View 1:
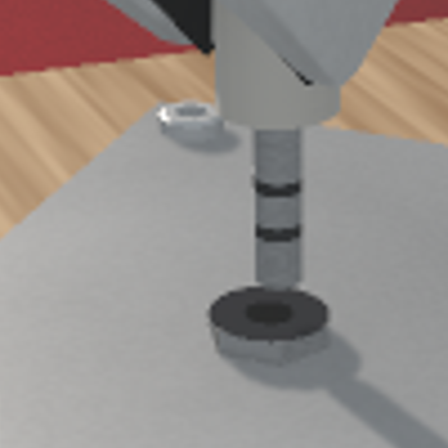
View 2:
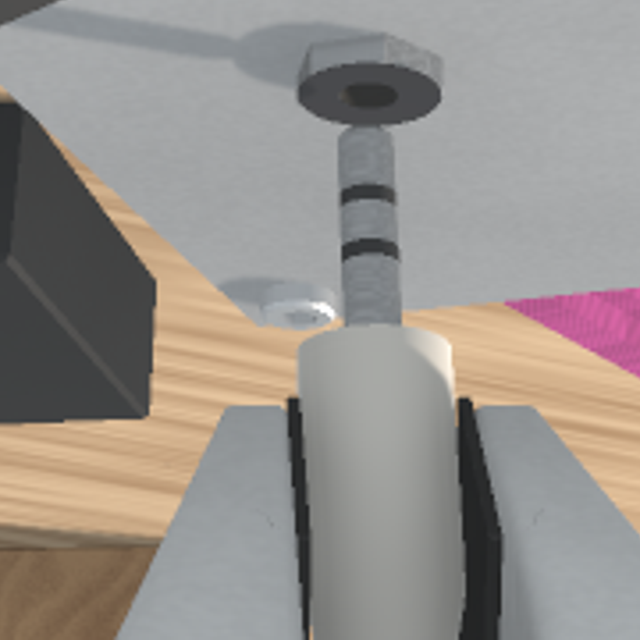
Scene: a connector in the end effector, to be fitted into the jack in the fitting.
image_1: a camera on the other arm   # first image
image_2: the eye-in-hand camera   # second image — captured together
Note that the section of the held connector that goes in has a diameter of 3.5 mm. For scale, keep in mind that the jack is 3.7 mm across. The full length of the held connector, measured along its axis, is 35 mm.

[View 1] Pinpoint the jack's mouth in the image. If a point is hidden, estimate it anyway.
[269, 313]
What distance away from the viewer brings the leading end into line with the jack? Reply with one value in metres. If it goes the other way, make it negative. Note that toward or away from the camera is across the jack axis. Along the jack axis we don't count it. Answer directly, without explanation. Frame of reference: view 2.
-0.0008
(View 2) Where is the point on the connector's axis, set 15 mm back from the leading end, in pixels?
[374, 367]
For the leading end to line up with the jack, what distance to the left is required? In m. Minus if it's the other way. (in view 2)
-0.0003
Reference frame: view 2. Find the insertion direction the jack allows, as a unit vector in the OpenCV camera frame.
[0.04, -0.83, 0.55]
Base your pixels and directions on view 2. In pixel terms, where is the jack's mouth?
[369, 95]
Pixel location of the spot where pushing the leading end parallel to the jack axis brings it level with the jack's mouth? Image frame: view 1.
[278, 310]
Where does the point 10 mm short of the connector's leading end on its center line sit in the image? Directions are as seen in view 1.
[278, 159]
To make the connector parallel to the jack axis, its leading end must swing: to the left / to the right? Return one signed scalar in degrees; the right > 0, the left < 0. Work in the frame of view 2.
+2
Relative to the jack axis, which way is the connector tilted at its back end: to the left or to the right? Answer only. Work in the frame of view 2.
Right
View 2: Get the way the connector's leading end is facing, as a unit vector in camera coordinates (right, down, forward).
[0.00, -0.83, 0.55]
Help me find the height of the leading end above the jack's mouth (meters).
0.0022 m
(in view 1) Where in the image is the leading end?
[279, 284]
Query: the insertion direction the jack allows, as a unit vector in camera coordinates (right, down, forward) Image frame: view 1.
[-0.02, 0.94, 0.35]
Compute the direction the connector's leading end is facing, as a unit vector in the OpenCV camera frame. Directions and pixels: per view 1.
[0.01, 0.94, 0.33]
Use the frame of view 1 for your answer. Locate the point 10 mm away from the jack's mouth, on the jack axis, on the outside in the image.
[272, 190]
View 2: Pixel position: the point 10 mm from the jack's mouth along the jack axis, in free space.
[369, 246]
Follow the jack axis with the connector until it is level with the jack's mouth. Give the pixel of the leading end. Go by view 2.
[364, 100]
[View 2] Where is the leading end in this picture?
[364, 132]
